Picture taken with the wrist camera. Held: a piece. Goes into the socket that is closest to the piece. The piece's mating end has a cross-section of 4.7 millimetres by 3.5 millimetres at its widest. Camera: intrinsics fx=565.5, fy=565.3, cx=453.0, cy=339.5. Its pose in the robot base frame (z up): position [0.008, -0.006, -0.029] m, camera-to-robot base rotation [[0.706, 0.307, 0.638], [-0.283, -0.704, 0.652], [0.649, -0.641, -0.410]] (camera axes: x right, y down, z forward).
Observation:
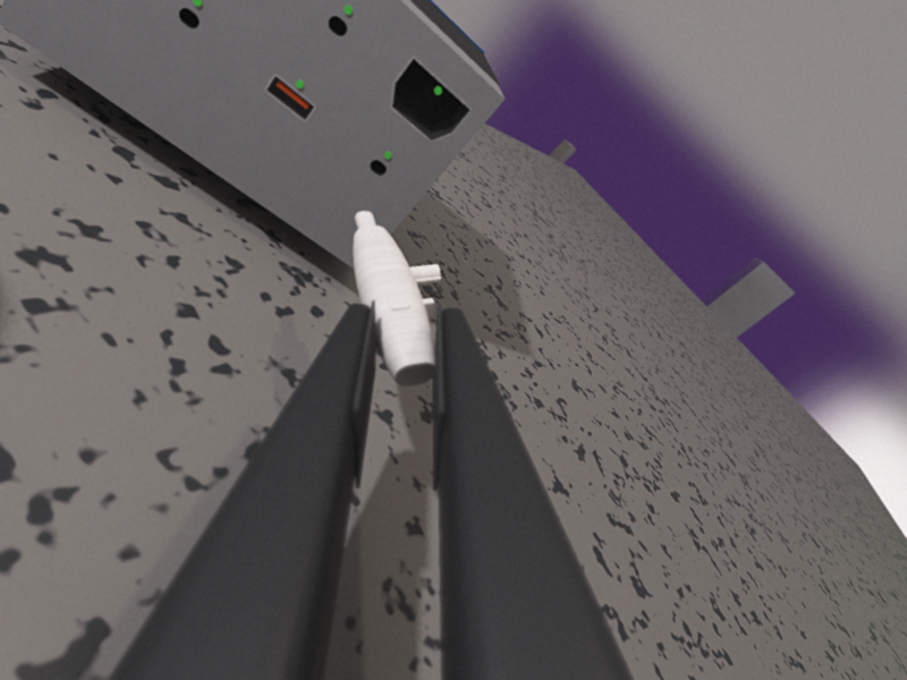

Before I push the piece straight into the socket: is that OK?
No. Tilt the piece's rear end 18.8° to the left and 8.7° toward the viewer, pivoting on its leading end. Twist it 36.2° clockwise, as seen from its rear end. Move the piece 5 mm toward the viewer. Then push it straight in.
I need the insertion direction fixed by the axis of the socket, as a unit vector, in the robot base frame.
[0.33, 0.94, 0.00]
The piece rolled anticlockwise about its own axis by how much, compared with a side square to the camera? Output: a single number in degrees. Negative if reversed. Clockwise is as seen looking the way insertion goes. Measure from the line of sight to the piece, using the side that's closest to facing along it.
-14.9
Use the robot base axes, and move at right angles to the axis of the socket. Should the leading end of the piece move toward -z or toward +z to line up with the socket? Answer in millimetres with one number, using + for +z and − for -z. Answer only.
4
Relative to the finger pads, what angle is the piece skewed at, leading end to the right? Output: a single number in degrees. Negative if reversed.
-16.2
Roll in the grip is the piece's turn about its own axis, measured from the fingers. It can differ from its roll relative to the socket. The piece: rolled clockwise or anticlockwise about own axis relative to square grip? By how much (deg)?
clockwise, 1.9°
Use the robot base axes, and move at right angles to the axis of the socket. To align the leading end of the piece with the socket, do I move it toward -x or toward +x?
-x
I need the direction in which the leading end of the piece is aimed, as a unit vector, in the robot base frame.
[-0.02, 1.00, 0.01]
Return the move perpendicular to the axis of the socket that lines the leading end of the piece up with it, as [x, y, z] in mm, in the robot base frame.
[-1.2, 0.4, 4.4]
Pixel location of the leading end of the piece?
[363, 216]
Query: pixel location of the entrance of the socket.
[378, 167]
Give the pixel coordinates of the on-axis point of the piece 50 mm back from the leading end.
[411, 360]
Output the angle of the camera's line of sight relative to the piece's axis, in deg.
36.2°
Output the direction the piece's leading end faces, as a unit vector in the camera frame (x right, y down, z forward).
[-0.29, -0.72, 0.63]
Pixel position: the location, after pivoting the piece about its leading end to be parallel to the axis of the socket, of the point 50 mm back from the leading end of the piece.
[336, 320]
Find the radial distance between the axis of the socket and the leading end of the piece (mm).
5 mm
